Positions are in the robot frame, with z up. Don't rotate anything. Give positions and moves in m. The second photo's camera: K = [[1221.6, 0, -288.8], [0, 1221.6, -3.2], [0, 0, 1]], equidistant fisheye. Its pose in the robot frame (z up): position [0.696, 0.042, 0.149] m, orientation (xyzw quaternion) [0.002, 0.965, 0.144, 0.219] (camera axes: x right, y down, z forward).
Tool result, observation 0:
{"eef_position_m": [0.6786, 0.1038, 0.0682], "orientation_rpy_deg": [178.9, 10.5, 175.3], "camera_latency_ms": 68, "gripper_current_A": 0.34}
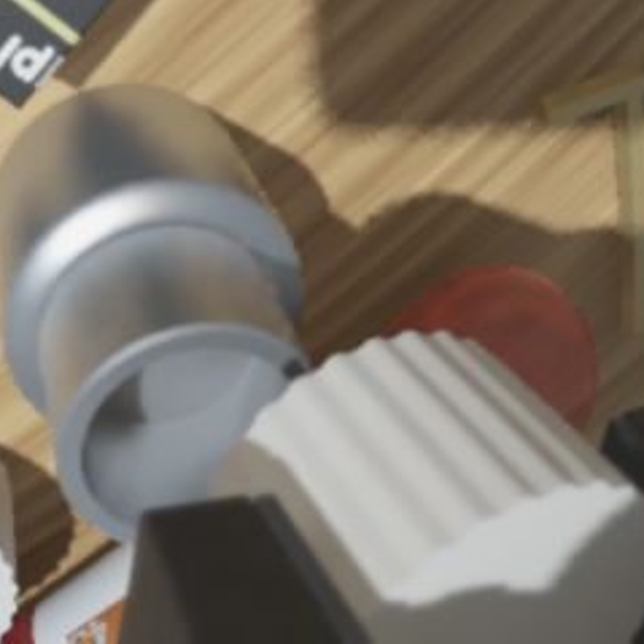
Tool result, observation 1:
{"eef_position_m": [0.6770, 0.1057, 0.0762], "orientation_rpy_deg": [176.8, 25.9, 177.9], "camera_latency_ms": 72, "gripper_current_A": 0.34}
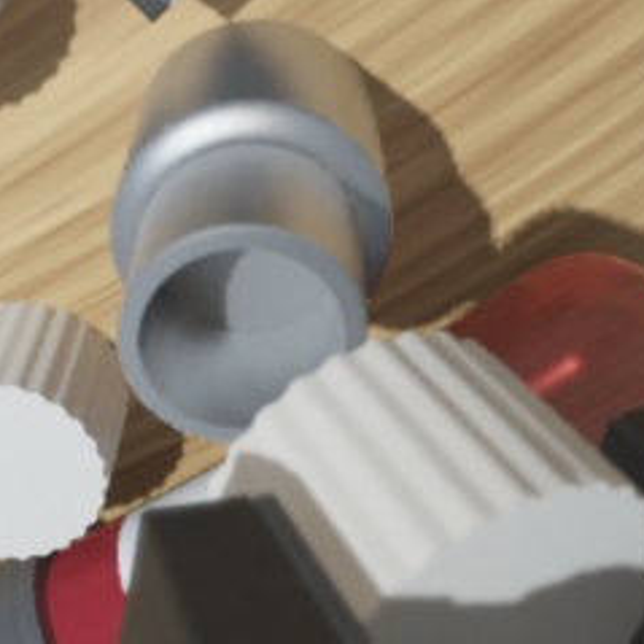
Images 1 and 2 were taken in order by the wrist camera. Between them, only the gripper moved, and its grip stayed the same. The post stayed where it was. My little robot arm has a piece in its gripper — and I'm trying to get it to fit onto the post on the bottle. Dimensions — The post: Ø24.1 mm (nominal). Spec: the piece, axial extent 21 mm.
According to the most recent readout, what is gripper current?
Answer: 0.34 A
